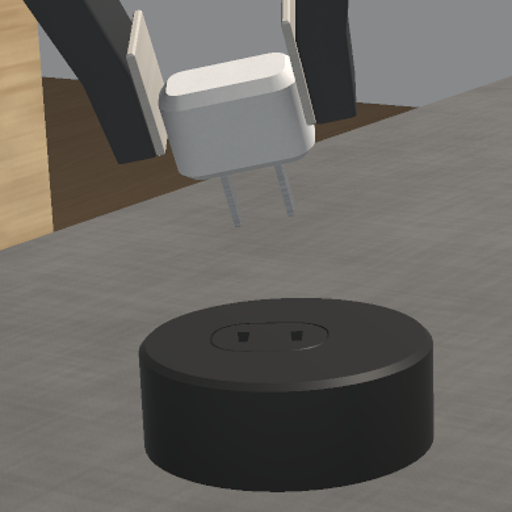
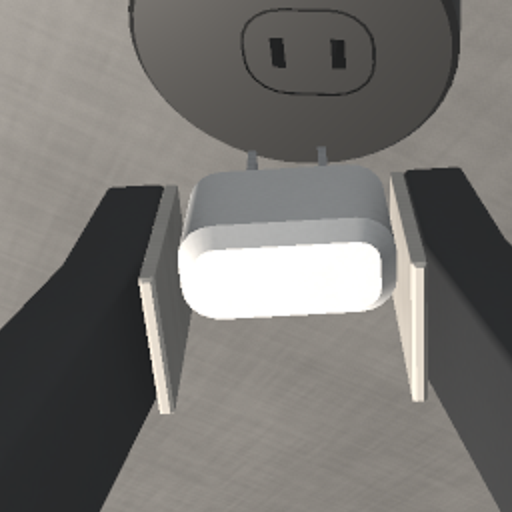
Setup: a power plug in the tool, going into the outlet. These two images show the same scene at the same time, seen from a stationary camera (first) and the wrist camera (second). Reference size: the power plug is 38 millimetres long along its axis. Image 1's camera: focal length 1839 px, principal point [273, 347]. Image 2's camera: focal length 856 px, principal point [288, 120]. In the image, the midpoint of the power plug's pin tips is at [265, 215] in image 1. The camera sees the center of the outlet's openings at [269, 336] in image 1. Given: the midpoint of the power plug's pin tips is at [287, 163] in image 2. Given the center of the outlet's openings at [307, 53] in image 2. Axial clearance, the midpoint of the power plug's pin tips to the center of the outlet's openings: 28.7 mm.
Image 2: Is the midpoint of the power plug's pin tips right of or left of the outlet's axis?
Right
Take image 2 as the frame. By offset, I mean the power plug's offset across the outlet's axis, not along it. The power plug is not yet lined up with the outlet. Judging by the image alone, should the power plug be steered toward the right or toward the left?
Toward the left
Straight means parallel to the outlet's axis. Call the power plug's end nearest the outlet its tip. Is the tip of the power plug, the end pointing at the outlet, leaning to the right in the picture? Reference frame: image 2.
No
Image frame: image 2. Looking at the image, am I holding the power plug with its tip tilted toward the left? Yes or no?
Yes
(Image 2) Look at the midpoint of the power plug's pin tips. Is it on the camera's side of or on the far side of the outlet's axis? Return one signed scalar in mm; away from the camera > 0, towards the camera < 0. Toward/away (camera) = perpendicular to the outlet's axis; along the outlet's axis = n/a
+3.3
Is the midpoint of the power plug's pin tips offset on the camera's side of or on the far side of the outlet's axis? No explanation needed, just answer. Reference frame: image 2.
Far side
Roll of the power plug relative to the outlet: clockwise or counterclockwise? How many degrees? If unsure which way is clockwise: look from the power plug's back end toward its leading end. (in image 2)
0°
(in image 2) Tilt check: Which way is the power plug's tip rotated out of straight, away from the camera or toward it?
The tip is rotated 20° away from the camera.
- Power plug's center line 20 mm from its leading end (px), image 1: [244, 142]
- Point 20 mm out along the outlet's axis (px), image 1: [266, 254]
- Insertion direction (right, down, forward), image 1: [0.04, 0.95, 0.30]
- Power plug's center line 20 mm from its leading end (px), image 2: [287, 217]
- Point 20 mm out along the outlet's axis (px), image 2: [293, 118]
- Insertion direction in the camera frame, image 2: [0.16, -0.67, 0.73]
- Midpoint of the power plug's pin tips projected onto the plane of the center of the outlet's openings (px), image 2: [309, 66]
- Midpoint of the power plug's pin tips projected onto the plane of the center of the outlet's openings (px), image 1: [269, 332]
